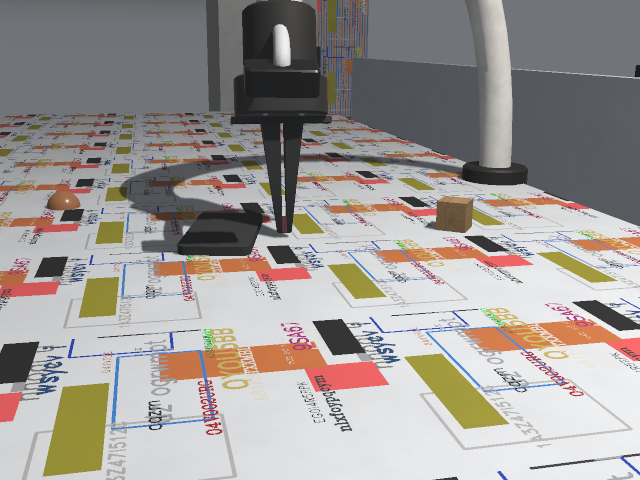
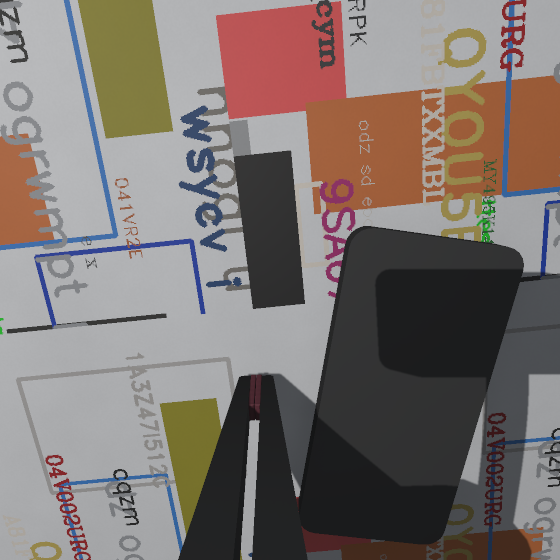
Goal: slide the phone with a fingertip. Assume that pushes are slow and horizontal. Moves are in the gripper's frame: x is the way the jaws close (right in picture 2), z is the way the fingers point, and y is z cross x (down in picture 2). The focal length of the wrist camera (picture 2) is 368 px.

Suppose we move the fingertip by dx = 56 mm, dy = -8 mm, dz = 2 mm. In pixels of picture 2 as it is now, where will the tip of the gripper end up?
[395, 360]

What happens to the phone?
It slides, and turns clockwise by about 20° (seen from above).

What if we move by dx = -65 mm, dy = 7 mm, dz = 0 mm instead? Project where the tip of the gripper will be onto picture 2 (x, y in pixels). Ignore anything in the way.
[100, 397]

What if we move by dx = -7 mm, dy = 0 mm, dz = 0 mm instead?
[238, 382]
